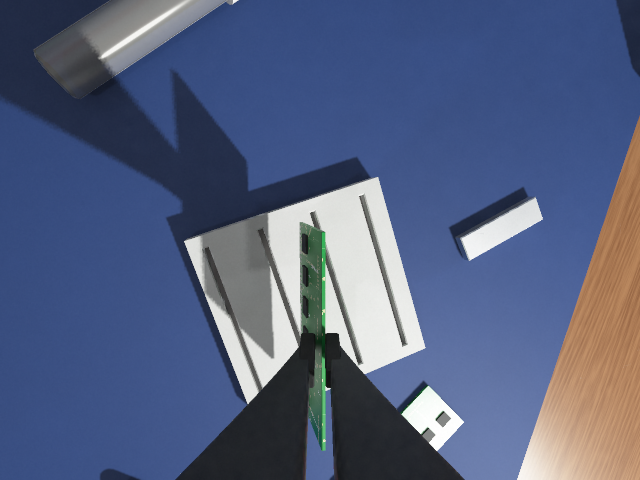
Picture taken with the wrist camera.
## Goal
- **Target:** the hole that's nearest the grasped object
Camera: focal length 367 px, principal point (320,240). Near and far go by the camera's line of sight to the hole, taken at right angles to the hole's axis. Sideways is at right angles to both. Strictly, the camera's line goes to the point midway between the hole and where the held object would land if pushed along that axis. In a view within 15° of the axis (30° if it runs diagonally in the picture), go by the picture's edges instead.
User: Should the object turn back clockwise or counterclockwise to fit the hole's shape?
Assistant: counterclockwise
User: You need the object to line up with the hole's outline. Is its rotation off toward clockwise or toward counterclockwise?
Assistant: It's off toward clockwise.
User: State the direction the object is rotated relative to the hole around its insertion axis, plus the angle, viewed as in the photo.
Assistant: clockwise, 17°
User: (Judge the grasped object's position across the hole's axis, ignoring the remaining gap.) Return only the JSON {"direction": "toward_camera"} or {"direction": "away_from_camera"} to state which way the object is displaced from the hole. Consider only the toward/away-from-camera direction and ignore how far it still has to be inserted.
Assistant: {"direction": "toward_camera"}
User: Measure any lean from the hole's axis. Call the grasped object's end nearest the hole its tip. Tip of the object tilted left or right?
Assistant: Left
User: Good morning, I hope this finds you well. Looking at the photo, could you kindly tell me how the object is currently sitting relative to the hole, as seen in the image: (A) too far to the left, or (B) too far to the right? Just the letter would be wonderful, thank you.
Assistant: B
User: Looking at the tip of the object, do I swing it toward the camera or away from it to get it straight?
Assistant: Away
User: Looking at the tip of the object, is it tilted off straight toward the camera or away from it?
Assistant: Toward
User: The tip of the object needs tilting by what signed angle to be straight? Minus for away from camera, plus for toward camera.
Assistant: -2°
